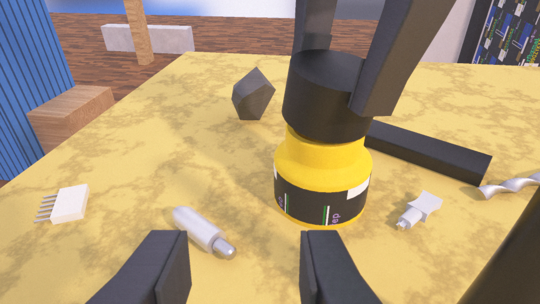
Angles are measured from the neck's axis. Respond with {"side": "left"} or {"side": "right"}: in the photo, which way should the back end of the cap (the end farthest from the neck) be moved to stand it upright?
{"side": "left"}

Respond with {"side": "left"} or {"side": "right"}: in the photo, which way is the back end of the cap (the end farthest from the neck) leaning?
{"side": "right"}

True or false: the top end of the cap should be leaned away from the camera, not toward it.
True

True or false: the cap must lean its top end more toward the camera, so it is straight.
False

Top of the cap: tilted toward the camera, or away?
Toward
